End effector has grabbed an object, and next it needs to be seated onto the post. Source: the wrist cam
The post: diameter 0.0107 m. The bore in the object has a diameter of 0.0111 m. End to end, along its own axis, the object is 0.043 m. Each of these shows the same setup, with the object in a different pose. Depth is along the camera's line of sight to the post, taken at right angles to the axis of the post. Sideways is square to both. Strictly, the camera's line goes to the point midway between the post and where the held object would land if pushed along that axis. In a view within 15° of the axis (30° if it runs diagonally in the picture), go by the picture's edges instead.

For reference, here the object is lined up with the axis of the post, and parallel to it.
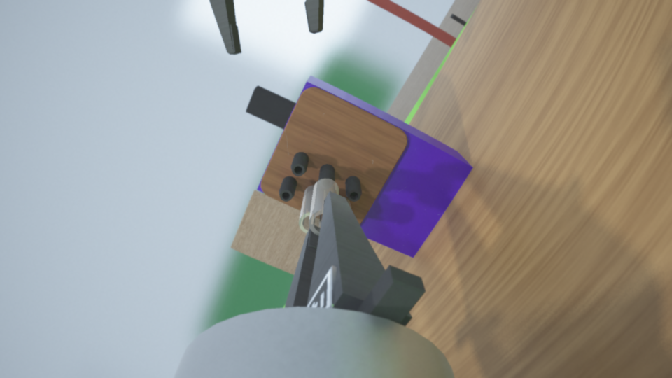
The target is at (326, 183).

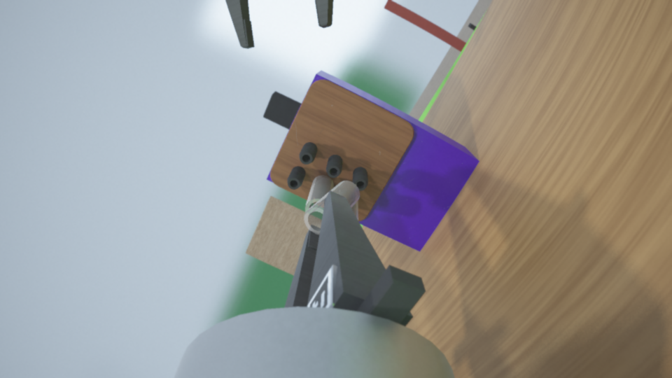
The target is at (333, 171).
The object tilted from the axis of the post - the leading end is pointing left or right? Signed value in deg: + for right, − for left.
20
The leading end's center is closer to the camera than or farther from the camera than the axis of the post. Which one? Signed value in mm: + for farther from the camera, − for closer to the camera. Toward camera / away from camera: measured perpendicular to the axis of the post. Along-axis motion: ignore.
5
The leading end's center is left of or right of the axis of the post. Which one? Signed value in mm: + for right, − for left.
10
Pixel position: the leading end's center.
(347, 192)
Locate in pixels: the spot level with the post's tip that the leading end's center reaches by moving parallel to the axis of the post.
(348, 180)

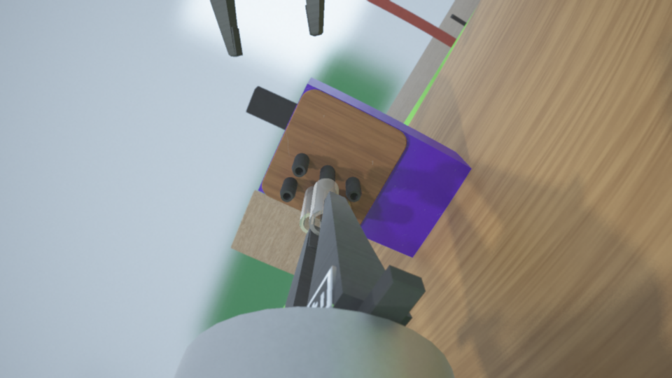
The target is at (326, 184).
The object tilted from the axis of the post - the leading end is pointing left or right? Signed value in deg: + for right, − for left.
0
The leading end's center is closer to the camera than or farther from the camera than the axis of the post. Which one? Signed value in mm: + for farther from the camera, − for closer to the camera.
-2
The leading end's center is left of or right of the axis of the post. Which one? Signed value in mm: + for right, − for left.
0
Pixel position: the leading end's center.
(326, 189)
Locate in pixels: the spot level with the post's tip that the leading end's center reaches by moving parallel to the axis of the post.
(326, 181)

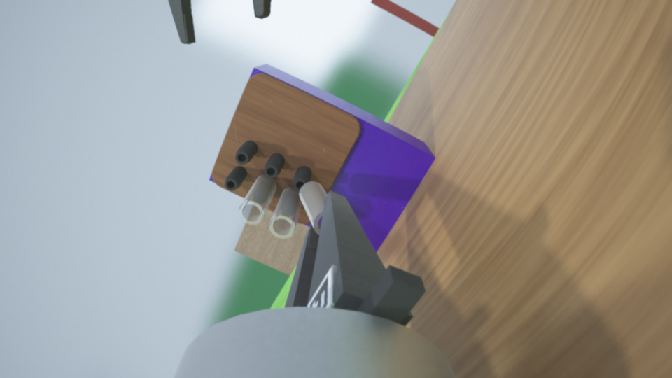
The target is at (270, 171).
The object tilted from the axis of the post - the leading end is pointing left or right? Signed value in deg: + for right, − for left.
-15
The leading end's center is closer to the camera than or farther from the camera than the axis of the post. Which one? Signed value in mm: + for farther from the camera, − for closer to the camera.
3
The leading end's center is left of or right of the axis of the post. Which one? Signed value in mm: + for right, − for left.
28
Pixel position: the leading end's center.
(311, 193)
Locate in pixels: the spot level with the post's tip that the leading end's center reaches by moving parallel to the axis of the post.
(312, 191)

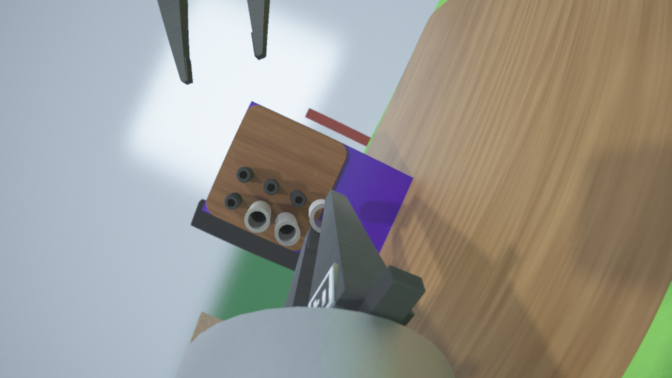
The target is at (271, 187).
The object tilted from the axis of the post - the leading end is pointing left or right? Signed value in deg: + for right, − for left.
5
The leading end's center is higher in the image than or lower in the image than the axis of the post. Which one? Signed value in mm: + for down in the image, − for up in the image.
14
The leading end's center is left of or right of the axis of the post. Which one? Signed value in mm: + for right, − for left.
31
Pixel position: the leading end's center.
(321, 211)
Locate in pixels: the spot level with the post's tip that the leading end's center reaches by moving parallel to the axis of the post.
(318, 209)

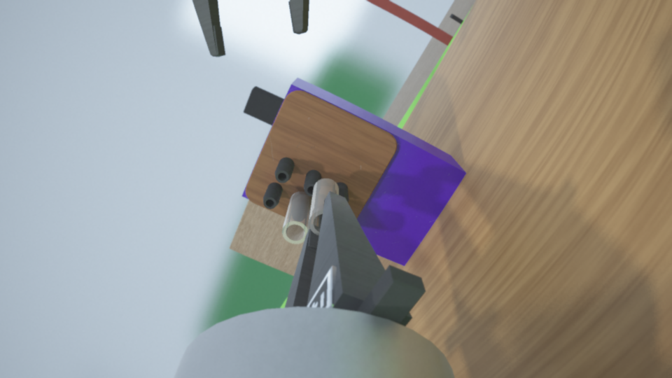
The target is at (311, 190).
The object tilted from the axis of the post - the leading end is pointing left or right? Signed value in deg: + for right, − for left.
0
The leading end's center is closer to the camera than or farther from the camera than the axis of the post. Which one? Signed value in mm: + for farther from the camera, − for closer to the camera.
-1
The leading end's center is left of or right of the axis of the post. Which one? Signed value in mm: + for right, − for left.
9
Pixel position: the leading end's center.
(326, 189)
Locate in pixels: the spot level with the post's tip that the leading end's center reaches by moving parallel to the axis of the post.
(326, 189)

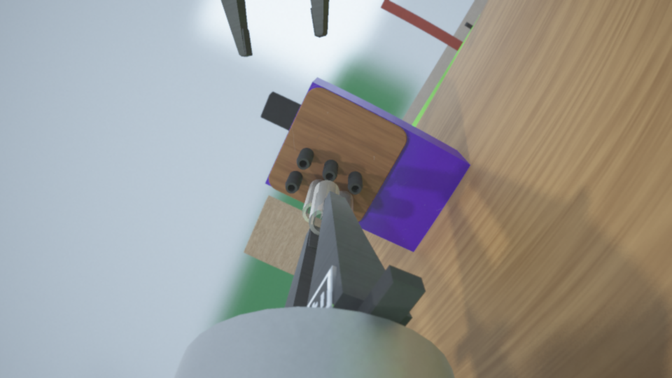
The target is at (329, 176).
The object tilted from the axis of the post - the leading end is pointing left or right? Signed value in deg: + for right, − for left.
-1
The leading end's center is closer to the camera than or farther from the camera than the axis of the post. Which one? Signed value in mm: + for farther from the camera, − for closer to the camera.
0
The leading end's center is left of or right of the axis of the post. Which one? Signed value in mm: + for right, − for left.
0
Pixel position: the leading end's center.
(326, 192)
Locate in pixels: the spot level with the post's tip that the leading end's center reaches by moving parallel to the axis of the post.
(329, 176)

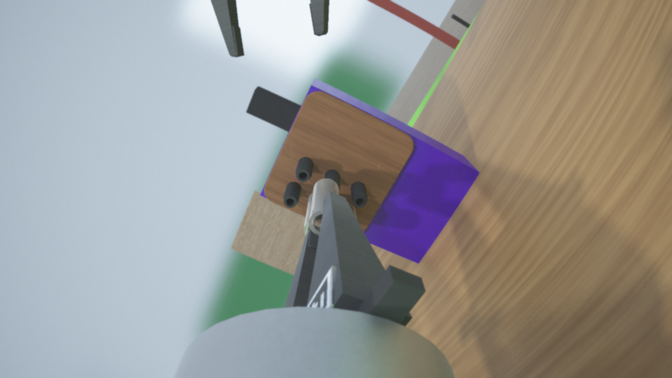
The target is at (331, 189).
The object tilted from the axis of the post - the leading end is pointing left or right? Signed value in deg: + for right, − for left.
0
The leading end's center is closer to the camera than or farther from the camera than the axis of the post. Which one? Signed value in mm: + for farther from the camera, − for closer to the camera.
-2
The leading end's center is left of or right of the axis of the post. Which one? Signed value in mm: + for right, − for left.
-3
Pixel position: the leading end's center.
(326, 189)
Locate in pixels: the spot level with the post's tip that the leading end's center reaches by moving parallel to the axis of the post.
(326, 186)
